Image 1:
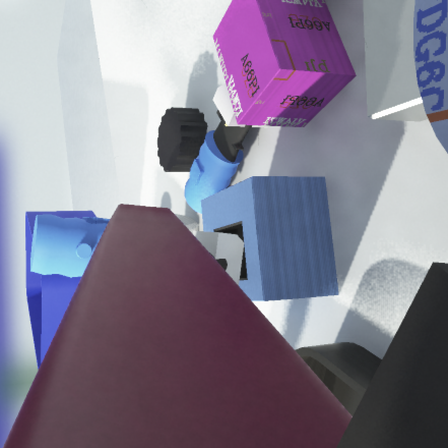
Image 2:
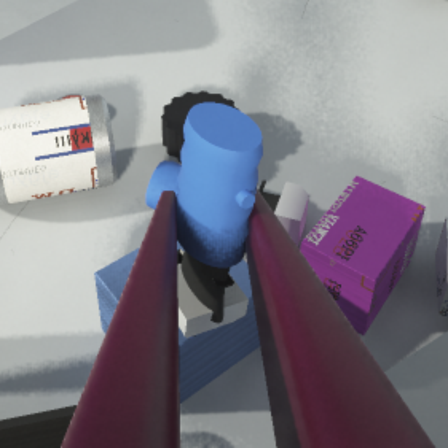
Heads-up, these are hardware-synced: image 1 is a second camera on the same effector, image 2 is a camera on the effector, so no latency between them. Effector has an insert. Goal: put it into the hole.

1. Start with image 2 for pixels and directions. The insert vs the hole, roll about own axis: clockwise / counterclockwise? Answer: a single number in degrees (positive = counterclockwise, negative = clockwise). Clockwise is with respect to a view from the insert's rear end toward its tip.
-10
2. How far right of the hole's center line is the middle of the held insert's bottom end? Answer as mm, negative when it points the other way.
+7
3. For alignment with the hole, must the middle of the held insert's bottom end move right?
No
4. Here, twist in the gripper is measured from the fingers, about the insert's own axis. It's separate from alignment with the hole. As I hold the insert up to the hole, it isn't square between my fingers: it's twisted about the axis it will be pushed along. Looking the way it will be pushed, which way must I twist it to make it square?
Clockwise
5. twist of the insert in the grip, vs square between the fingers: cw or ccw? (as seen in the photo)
ccw
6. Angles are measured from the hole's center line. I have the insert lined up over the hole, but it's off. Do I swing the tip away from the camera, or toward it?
Away from the camera.
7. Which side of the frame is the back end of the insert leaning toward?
Right
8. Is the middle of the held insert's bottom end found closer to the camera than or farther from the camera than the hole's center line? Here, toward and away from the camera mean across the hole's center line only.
Closer
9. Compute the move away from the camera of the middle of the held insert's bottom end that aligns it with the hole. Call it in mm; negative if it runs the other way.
+17
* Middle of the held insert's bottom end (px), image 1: (229, 264)
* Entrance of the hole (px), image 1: (229, 252)
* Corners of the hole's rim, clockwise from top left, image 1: (214, 231), (241, 223), (246, 277), (219, 279)
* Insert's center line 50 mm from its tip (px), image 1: (62, 246)
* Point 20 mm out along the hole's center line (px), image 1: (176, 255)
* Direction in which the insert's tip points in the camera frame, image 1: [0.97, 0.11, 0.23]
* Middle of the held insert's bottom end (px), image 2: (198, 310)
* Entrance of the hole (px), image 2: (173, 284)
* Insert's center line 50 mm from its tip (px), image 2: (220, 153)
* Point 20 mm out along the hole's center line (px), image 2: (171, 237)
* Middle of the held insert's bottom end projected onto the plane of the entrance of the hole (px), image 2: (198, 335)
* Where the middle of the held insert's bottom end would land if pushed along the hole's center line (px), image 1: (261, 262)
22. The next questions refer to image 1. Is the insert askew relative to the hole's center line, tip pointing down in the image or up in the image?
Down
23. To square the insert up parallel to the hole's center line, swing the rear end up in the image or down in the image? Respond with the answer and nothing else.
Down
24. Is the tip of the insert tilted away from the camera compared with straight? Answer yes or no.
no
